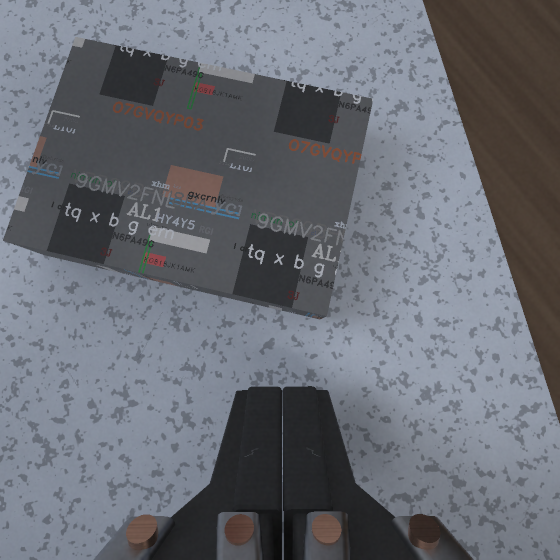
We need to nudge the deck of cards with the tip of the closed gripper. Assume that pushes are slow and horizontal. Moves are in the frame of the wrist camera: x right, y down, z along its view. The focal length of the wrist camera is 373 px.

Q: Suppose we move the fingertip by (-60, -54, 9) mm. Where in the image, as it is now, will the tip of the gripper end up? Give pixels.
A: (68, 214)

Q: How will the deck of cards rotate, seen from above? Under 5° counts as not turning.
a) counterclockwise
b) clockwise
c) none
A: b

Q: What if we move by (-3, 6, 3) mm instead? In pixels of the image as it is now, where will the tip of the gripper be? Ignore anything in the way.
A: (269, 438)
